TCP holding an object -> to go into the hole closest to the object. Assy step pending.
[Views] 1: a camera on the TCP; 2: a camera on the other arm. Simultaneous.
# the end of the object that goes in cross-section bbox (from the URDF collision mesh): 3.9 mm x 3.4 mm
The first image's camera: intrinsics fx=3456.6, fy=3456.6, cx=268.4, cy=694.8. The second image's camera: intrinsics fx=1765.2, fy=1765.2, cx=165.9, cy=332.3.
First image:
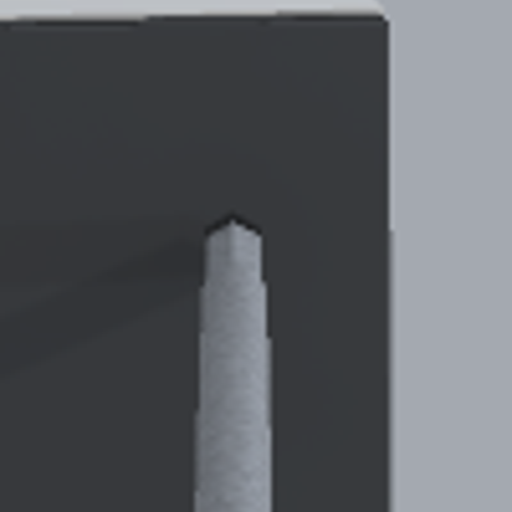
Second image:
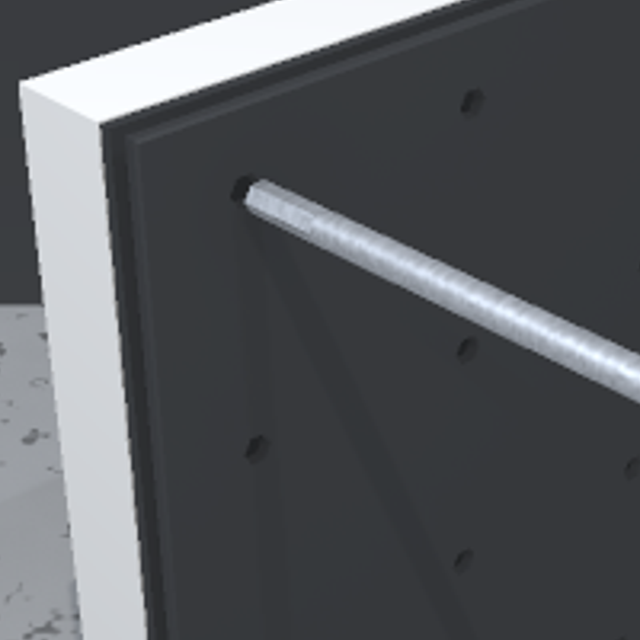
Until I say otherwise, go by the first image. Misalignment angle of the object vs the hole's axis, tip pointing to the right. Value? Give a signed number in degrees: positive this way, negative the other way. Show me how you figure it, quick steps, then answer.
Tip at (234, 251)
30 mm back along its center line: (234, 394)
If it were straight, that would be at (268, 340)
The difference has a component of 34.6 px to the left
At about 17.81 px/mm, that's 34.6 / 17.81 = 1.9 mm
Its tail end leans asin(1.9 / 30) = 4° that way, so its tip points to the right
Answer: 4
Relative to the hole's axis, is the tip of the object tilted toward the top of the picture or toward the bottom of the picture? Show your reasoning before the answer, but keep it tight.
Tip at (234, 251)
30 mm back along its center line: (234, 394)
If it were straight, that would be at (268, 340)
The difference has a component of 55.0 px toward the bottom of the picture
At about 17.58 px/mm, that's 55.0 / 17.58 = 3.1 mm
Its tail end leans asin(3.1 / 30) = 6° that way, so its tip points toward the top of the picture
Answer: Up
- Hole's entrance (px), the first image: (232, 244)
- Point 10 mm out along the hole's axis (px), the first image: (242, 271)
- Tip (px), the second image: (256, 195)
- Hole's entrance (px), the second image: (245, 191)
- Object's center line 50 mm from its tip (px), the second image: (638, 378)
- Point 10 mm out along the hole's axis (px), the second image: (303, 220)
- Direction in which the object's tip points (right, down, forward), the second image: [-0.67, -0.38, 0.63]
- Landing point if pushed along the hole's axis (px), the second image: (246, 190)
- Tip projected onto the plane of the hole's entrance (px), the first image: (232, 247)
